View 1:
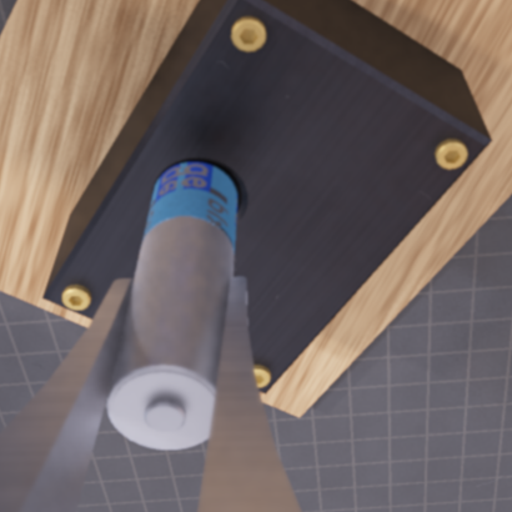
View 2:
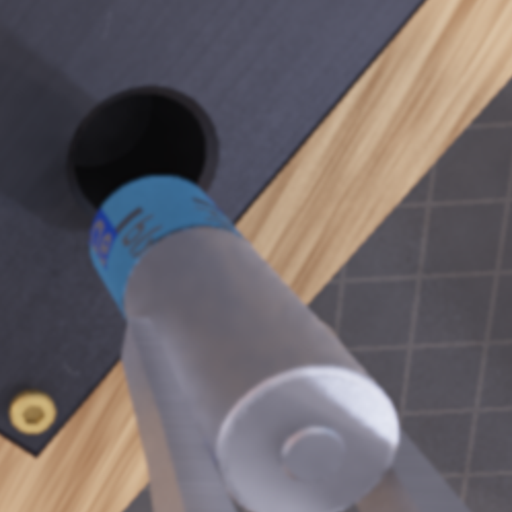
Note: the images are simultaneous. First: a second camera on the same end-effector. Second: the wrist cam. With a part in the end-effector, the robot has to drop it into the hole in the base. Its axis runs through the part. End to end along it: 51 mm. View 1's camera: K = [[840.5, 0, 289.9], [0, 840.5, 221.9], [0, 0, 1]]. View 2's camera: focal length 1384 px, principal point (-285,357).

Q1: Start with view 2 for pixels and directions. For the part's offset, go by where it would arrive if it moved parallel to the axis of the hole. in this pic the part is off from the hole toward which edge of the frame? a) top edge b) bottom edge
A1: b
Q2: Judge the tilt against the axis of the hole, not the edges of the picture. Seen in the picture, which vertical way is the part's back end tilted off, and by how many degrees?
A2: Down, 3°
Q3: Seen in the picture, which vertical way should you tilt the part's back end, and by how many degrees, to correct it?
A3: Up, 3°
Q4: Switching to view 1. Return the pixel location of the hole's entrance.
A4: (200,198)
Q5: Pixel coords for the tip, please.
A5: (195,197)
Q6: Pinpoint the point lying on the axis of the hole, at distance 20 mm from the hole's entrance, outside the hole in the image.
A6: (192,266)
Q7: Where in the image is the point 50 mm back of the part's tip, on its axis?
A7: (165,411)
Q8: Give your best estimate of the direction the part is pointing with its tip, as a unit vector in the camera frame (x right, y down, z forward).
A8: [-0.02, -0.54, 0.84]
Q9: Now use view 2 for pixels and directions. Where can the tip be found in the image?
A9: (153,235)
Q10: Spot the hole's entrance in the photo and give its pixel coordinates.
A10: (142,160)
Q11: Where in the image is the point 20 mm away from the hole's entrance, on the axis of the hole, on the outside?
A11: (189,208)
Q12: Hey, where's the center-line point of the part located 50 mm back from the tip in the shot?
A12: (308,448)
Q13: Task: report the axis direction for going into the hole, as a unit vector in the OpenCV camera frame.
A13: [0.04, -0.38, 0.92]
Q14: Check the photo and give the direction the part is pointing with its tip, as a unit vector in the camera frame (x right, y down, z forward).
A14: [0.04, -0.42, 0.91]
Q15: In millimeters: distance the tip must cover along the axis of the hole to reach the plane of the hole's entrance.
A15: 9.1 mm
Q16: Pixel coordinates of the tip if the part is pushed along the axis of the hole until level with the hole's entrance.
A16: (133,212)
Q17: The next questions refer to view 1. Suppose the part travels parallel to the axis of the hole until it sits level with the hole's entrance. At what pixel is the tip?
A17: (199,169)
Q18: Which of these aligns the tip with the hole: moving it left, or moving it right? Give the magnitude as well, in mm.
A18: right, 0.8 mm
